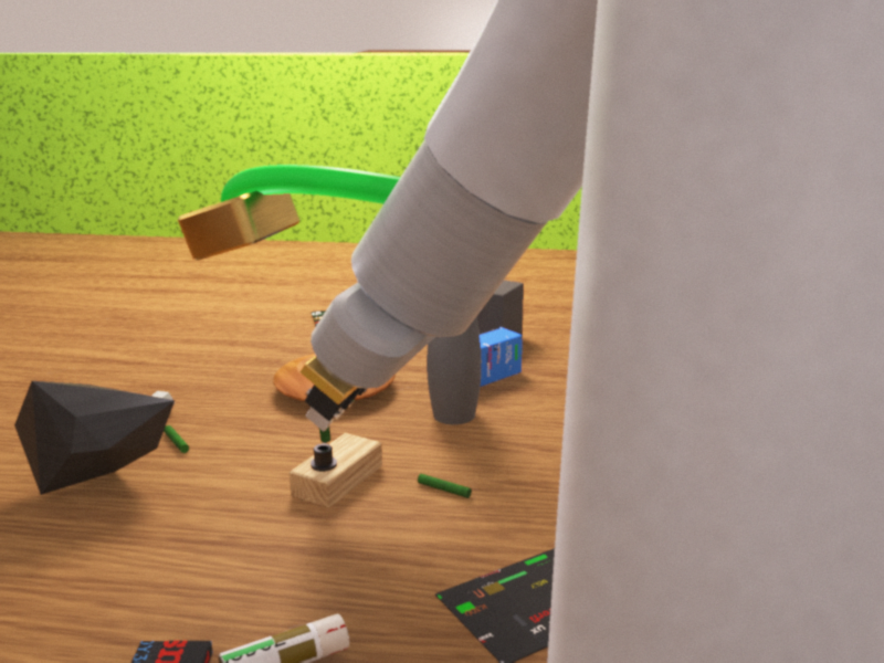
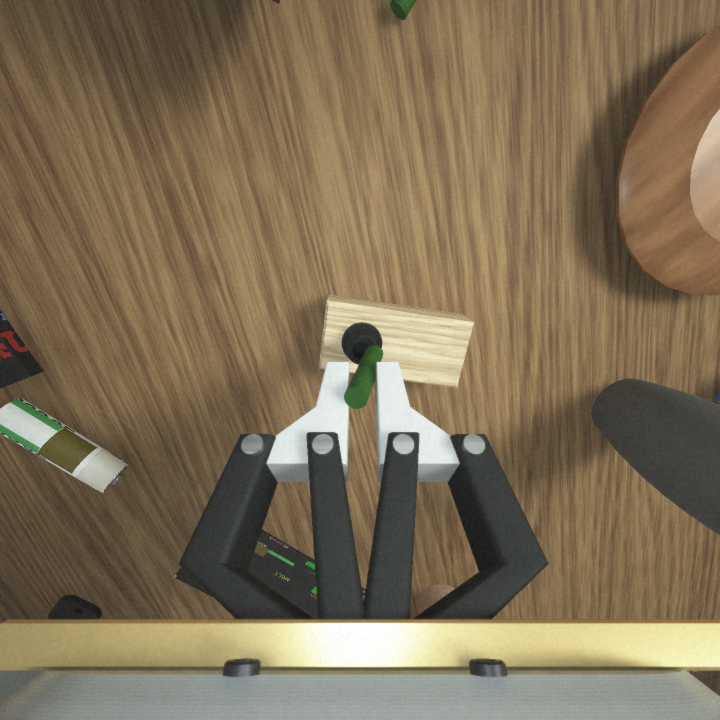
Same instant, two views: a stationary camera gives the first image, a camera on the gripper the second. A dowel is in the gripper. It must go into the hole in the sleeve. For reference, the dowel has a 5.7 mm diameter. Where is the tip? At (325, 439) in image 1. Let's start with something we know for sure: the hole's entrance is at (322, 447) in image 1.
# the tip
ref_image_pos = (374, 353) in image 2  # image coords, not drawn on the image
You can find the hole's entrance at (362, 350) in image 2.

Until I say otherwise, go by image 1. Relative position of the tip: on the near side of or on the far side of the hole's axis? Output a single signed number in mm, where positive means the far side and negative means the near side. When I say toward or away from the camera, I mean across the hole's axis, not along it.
3.4
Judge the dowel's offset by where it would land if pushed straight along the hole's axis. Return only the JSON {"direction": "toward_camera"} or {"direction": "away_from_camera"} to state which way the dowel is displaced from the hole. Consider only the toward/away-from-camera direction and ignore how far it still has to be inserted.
{"direction": "away_from_camera"}
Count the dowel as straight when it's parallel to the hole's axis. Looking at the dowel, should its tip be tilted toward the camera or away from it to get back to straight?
toward
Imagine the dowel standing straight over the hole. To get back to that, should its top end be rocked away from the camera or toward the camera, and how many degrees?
Away from the camera, 10.0 degrees.
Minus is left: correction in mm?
-1.8 mm
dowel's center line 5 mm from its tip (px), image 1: (324, 432)
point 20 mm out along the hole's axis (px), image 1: (320, 414)
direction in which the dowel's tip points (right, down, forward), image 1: [0.04, 0.86, 0.51]
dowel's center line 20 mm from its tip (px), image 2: (363, 378)
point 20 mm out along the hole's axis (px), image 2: (362, 372)
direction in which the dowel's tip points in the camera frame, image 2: [0.18, -0.35, 0.92]
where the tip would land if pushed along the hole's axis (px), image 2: (373, 350)
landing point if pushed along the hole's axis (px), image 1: (326, 444)
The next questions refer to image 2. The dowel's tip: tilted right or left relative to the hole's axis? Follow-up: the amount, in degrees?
10.4° right
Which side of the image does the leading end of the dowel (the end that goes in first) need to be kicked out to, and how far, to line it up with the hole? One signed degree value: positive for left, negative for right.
10.4°
